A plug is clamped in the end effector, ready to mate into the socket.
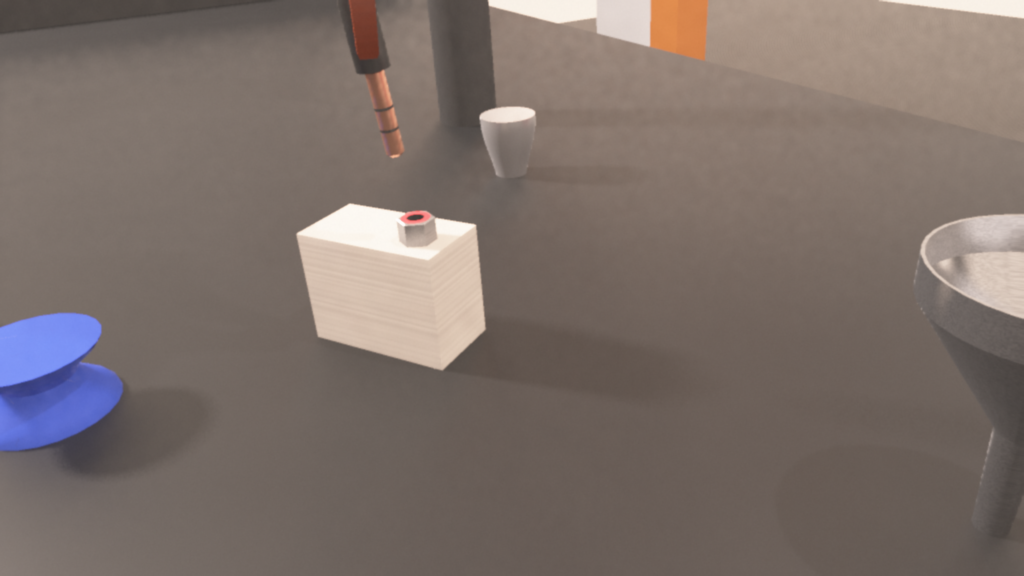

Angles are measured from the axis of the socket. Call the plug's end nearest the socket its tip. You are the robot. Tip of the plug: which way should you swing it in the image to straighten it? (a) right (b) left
b
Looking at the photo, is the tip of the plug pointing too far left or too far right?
It's pointing too far right.
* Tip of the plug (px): [396, 154]
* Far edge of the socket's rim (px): [414, 214]
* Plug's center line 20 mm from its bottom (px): [381, 98]
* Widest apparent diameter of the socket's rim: 19 px
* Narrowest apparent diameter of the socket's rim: 7 px
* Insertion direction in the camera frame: [0.06, 0.88, 0.47]
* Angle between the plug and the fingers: 9°
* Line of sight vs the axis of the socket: 68°
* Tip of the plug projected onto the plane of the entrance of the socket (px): [404, 217]
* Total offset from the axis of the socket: 4.0 mm
